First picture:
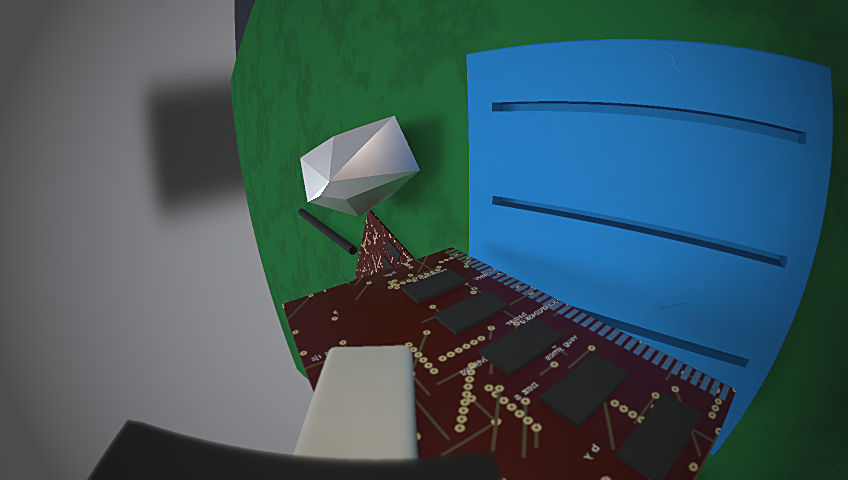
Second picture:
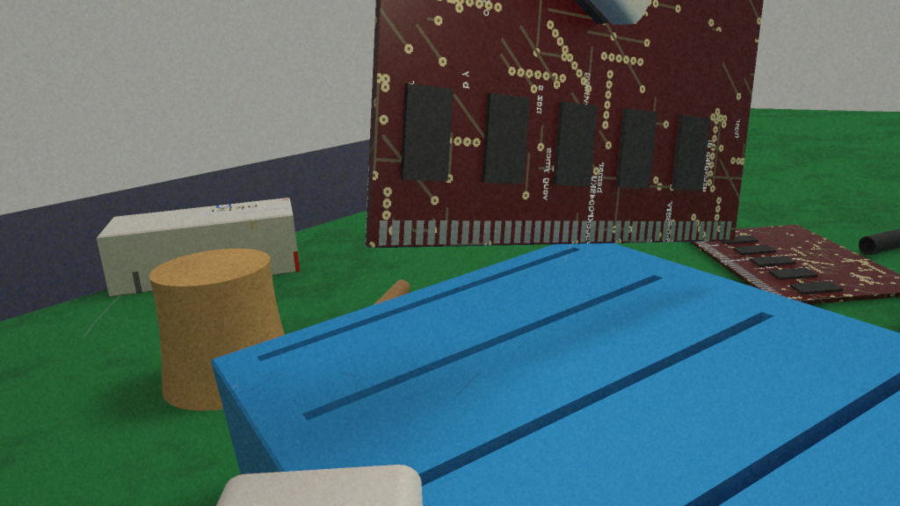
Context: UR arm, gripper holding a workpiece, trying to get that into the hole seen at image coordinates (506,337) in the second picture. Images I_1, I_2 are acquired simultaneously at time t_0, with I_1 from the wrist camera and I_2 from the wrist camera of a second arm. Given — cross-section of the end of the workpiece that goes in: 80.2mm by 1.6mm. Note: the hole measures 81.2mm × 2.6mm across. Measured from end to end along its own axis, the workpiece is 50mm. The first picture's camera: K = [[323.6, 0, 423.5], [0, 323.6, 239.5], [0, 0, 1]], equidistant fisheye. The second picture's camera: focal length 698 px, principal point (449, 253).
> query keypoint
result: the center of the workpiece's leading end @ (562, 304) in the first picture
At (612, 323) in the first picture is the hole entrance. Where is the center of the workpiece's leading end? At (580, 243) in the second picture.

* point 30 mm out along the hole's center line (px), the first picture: (572, 392)
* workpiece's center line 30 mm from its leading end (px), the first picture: (445, 373)
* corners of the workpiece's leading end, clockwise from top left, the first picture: (456, 248), (728, 384), (724, 391), (456, 253)
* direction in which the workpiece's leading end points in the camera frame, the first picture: [0.85, -0.27, 0.45]
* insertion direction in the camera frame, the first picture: [0.70, -0.25, 0.67]
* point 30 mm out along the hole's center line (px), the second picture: (490, 184)
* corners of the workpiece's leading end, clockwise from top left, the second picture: (376, 246), (721, 240), (728, 241), (381, 248)
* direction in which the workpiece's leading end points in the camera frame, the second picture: [-0.06, 0.99, 0.14]
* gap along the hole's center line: 19 mm
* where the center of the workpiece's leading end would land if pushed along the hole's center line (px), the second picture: (585, 341)
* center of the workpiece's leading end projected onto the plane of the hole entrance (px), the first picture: (588, 274)
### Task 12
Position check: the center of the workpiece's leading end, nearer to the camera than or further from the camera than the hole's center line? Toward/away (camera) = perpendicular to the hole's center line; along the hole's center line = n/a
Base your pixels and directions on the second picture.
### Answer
nearer
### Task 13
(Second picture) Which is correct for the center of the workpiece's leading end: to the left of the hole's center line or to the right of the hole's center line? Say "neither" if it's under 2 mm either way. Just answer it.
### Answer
right
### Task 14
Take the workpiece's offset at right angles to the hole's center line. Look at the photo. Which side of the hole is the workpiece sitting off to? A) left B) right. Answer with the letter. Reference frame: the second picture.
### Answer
B
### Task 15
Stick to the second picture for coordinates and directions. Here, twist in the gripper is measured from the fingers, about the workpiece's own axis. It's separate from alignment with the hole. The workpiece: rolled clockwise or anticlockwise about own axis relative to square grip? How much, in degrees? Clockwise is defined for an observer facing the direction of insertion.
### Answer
clockwise, 0.6°
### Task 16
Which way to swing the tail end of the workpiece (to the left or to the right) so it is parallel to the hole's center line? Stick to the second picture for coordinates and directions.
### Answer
left
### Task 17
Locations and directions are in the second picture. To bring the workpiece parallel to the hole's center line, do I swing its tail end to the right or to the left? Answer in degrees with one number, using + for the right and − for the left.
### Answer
-9.1
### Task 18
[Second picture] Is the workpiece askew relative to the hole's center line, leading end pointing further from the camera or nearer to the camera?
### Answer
nearer
